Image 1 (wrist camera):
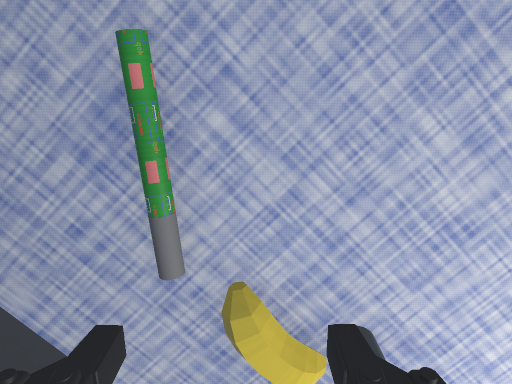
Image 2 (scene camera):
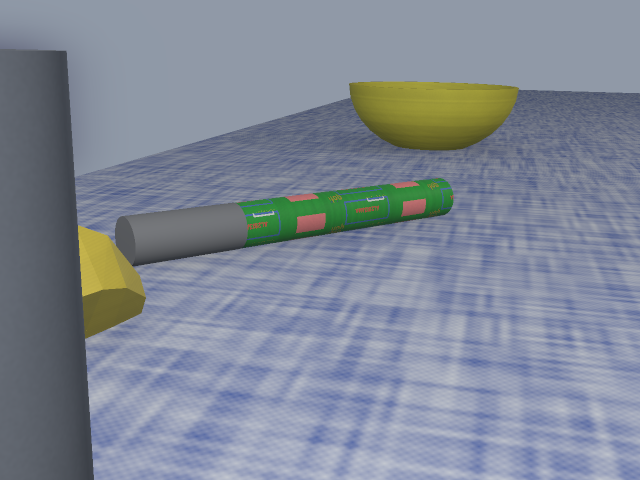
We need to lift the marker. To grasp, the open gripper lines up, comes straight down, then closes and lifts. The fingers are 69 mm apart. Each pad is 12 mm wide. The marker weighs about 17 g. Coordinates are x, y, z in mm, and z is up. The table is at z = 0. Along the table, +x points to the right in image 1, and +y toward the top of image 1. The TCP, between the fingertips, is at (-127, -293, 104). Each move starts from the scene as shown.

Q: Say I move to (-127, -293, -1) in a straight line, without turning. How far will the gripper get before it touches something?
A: About 88 mm

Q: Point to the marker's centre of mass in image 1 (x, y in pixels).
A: (153, 164)

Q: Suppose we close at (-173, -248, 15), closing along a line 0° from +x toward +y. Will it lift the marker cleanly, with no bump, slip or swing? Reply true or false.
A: false

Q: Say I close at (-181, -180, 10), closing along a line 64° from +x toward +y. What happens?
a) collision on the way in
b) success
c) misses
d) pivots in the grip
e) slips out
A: e

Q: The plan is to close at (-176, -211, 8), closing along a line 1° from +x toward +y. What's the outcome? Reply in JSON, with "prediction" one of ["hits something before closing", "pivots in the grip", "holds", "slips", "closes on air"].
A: {"prediction": "holds"}
